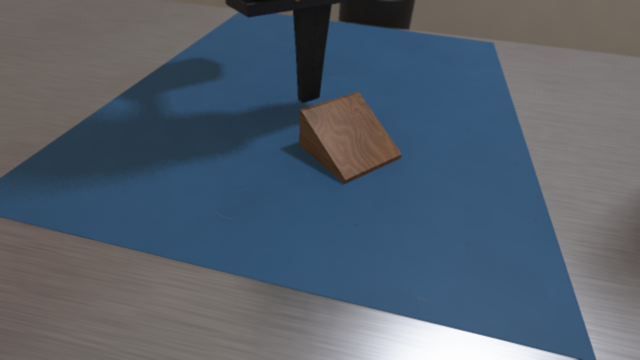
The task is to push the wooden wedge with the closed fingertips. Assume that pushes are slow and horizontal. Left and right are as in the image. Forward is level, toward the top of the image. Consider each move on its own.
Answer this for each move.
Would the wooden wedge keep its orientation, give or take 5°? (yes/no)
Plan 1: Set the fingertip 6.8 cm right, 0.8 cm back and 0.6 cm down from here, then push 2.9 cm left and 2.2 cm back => no
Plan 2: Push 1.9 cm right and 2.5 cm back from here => yes
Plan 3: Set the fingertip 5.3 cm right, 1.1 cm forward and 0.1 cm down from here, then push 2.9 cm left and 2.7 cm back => no
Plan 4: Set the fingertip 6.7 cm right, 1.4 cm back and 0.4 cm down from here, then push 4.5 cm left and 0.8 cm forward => no
